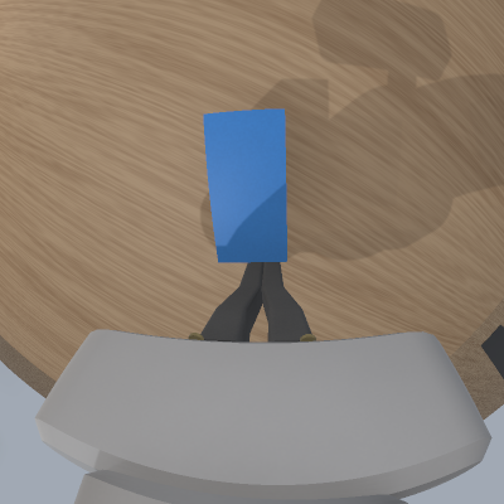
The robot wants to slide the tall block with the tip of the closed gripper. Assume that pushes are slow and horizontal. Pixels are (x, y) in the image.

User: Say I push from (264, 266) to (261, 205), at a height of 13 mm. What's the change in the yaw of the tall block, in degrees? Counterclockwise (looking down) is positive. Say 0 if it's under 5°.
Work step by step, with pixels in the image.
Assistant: In the image, it goes mostly up.
The center of mass is at (256, 172). Projected to the push's height, it's at (260, 166).
The push's line passes through the center of mass.
Pushing up, through the center of mass, slides it with almost no turn.
Answer: 0
